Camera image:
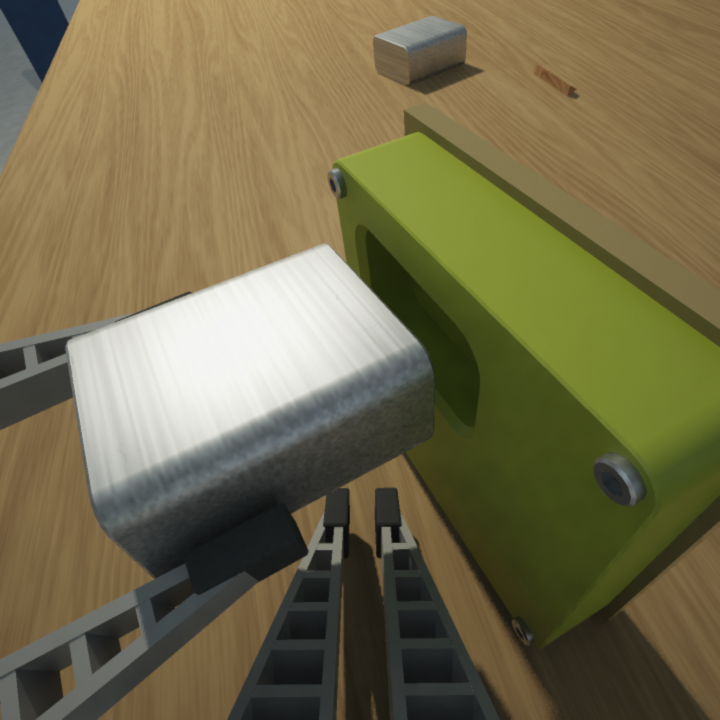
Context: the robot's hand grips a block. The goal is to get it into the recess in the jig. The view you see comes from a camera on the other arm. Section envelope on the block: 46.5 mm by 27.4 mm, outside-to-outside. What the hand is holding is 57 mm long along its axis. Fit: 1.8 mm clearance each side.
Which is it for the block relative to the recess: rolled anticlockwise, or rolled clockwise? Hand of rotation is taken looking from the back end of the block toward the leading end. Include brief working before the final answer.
Across its leading end, its midline runs from (331, 283) to (434, 404)
Matched to the recess, that would run from (330, 279) to (434, 407)
So it's rolled about 3° anticlockwise
Final answer: anticlockwise

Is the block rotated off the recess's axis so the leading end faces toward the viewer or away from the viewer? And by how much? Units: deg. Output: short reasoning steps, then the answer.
Leading end at (376, 335)
50 mm back along its center line: (149, 438)
If it were straight, that would be at (150, 435)
The difference has a component of 3.0 px toward the viewer
At about 1.17 px/mm, that's 3.0 / 1.17 = 2.6 mm
Its back end leans asin(2.6 / 50) = 3° that way, so its leading end points away from the viewer
Final answer: away, 3°

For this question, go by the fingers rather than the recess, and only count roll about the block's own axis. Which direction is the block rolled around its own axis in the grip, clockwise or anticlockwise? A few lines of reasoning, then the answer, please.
Across its leading end, its midline runs from (331, 283) to (434, 404)
Square in the fingers, that would run from (329, 271) to (433, 415)
So it's rolled about 10° anticlockwise
Final answer: anticlockwise

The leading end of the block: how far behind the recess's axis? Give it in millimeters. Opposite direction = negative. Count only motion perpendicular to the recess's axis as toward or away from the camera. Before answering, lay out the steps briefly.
Leading end at (376, 335), recess at (409, 328)
Gap along the axis ≈ 9.8 mm
Pushed straight in, it lands at (415, 318)
Its miss has a component of 9.2 px toward the viewer
Scale that way ≈ 1.46 px/mm
Offset = 9.2 / 1.46 = 6.3 mm
Final answer: -6.3

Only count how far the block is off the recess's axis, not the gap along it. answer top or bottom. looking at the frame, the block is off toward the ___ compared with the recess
top

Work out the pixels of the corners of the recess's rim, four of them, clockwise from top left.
(355, 221), (476, 354), (467, 442), (367, 312)

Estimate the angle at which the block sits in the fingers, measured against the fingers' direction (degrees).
4°

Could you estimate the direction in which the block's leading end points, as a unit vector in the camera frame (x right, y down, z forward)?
[0.87, -0.40, 0.28]
